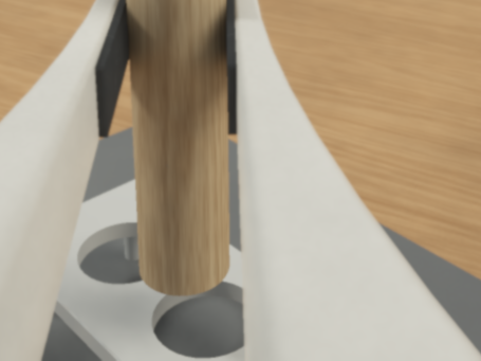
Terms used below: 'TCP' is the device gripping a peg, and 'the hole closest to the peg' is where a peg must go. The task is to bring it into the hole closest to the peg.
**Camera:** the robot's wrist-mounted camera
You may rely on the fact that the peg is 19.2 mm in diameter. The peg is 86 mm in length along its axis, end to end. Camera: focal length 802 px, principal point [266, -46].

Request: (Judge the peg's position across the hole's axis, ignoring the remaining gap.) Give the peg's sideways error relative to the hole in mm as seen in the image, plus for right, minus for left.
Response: -4 mm
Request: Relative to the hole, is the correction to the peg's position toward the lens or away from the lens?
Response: Toward the lens
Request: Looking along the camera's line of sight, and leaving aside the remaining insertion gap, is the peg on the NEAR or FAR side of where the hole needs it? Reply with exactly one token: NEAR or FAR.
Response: FAR
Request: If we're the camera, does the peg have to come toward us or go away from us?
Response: toward us
